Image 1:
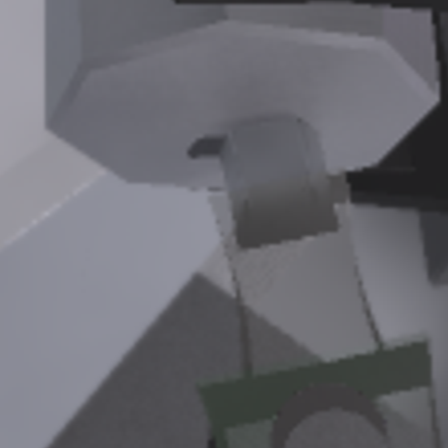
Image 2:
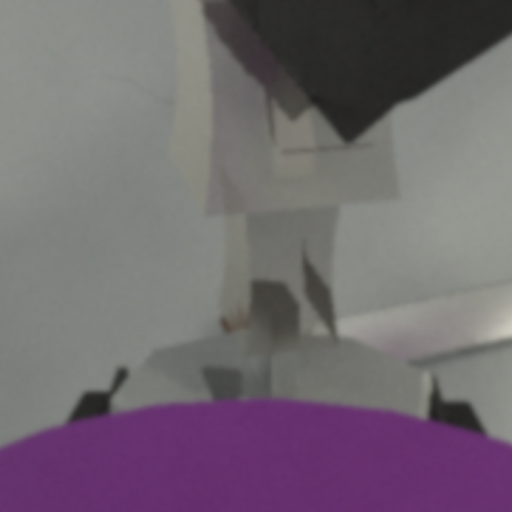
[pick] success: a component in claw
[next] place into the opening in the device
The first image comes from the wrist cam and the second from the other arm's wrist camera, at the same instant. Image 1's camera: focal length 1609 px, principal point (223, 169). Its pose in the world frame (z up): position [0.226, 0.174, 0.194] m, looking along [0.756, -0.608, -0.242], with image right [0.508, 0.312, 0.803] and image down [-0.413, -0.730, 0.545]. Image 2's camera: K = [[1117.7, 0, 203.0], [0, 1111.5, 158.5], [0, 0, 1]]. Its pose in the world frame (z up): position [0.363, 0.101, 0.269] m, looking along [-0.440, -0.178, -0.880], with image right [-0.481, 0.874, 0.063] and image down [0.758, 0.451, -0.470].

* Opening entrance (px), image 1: (238, 145)
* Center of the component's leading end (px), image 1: (265, 129)
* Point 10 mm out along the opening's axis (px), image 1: (244, 255)
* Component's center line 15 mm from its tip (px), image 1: (301, 301)
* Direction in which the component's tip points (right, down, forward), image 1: [-0.18, -0.91, 0.37]
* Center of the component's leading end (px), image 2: (276, 382)
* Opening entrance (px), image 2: (227, 382)
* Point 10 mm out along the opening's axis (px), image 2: (226, 286)
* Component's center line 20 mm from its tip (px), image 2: (277, 192)
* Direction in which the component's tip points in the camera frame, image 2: [0.02, 0.95, 0.32]
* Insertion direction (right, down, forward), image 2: [0.01, 0.98, 0.19]
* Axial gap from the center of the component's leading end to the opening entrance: 0.7 mm
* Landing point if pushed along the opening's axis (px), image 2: (276, 389)
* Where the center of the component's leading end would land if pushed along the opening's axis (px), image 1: (265, 121)

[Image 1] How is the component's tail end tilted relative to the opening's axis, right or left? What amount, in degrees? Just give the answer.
8 degrees right

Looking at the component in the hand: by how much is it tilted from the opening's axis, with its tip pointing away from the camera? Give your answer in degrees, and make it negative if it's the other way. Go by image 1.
-1

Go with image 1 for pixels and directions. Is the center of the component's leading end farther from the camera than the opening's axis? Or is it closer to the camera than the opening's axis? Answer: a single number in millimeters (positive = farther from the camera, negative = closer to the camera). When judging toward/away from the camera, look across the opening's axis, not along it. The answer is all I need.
-4.5

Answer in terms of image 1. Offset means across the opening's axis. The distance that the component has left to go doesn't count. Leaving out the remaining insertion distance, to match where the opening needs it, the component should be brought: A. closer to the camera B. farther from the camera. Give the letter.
B

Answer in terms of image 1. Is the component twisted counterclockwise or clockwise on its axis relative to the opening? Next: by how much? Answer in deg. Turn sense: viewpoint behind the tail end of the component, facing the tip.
3 degrees counterclockwise

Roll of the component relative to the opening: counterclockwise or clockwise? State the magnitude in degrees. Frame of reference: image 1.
3 degrees counterclockwise
